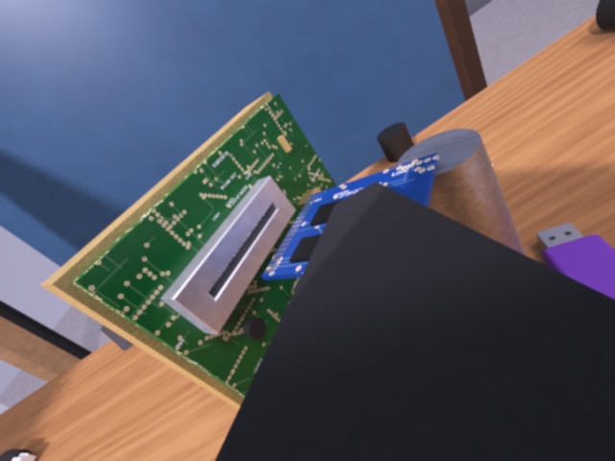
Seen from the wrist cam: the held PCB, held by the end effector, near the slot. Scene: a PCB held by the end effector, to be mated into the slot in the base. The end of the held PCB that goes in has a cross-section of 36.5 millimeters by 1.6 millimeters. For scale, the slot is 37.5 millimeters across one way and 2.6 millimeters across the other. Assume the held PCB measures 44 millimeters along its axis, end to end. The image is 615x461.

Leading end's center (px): [290, 232]
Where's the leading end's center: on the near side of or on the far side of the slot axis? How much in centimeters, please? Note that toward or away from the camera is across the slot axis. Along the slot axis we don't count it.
1.1 cm to the far side
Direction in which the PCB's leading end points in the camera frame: [-0.72, 0.16, 0.67]
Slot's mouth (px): [247, 245]
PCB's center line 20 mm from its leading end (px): [340, 221]
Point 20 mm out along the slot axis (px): [294, 237]
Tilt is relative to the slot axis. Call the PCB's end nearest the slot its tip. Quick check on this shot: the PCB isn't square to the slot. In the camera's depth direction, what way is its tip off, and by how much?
Away from the camera, 2°
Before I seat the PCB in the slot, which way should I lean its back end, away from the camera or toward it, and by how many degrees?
Away from the camera, by 2 degrees.
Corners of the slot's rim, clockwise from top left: [273, 202], [277, 208], [215, 298], [209, 292]
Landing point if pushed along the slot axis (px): [272, 236]
